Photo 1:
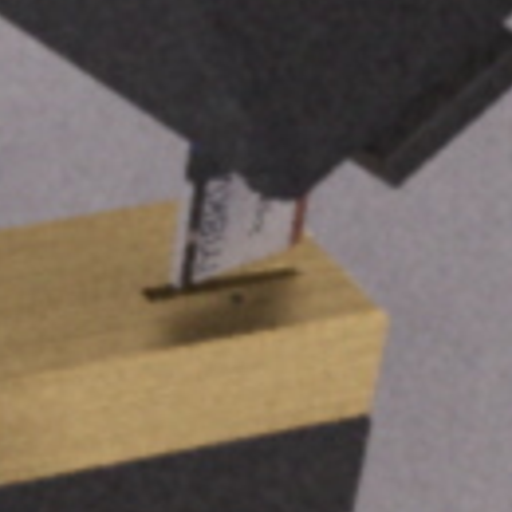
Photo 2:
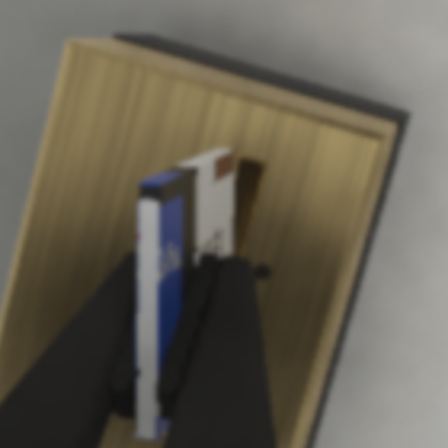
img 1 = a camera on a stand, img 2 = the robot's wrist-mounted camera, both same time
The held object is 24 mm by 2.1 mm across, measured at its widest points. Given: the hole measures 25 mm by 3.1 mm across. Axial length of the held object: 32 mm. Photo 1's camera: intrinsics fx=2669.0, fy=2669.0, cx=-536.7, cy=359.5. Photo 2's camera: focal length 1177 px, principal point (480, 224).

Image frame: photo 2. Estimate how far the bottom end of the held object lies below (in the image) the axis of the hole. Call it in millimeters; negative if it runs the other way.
-1.8
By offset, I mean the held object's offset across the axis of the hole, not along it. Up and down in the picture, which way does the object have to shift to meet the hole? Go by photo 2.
Down
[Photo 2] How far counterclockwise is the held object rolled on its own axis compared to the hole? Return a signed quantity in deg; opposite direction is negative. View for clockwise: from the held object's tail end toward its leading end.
13.4
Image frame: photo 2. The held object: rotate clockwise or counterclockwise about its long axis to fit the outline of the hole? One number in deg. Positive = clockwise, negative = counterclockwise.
13.4
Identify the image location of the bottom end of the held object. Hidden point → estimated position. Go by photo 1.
(235, 263)
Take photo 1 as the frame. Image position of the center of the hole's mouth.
(221, 282)
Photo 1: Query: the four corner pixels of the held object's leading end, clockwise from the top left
(168, 282), (291, 237), (300, 244), (178, 288)
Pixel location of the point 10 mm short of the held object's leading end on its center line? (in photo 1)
(244, 207)
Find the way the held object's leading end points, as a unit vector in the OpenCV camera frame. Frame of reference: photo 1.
[0.03, 0.81, 0.58]
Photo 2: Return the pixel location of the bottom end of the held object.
(223, 250)
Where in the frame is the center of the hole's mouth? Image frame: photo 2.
(225, 260)
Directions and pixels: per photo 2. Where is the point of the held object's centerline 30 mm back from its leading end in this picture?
(153, 308)
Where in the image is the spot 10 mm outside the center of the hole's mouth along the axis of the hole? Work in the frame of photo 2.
(206, 277)
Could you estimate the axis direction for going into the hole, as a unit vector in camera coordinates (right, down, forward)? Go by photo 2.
[0.00, -0.16, 0.99]
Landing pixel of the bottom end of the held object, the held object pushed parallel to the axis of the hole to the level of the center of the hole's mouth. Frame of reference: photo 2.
(228, 245)
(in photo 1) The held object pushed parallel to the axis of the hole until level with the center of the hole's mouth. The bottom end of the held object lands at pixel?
(232, 280)
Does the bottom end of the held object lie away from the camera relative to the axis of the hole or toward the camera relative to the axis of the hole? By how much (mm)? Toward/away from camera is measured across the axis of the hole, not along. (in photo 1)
away, 1.0 mm
